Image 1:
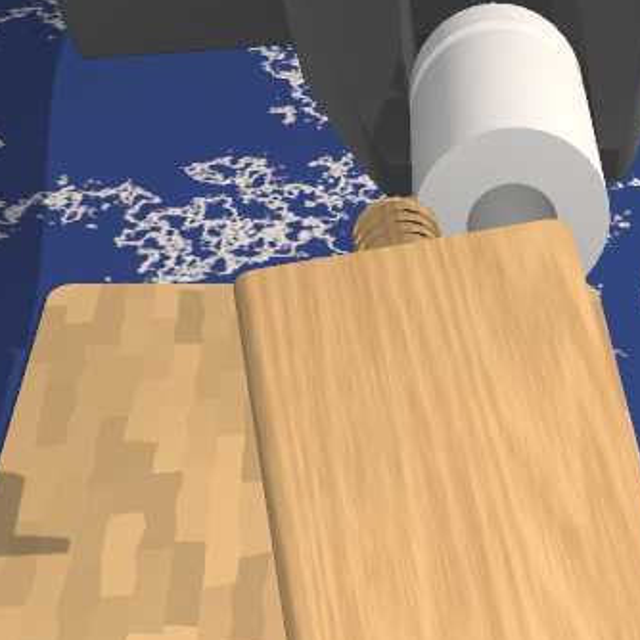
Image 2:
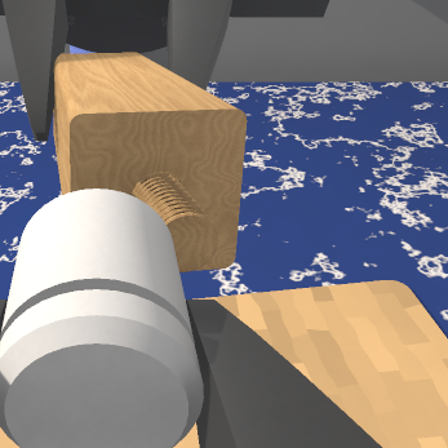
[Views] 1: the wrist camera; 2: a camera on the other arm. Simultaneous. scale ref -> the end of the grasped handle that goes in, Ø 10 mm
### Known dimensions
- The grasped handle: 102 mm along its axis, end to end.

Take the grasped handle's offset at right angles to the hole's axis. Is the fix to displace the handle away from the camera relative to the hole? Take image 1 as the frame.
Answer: Yes
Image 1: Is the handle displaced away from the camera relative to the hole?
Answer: No
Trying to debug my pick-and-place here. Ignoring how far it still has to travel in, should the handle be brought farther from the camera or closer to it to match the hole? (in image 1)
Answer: Farther
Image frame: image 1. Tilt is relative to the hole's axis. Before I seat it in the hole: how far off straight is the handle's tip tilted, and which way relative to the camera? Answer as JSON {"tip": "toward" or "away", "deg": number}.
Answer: {"tip": "toward", "deg": 7}
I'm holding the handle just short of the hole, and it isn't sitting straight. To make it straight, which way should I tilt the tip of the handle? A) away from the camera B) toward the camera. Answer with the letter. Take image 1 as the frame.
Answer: A
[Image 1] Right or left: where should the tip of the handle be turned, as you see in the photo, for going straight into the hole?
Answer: right
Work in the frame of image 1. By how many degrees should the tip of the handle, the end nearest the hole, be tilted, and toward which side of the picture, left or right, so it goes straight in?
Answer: 8° to the right
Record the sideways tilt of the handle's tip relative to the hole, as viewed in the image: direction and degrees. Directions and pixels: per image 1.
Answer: Left, 8°
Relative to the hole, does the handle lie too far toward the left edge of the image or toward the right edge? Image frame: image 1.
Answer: It lies too far toward the left edge.
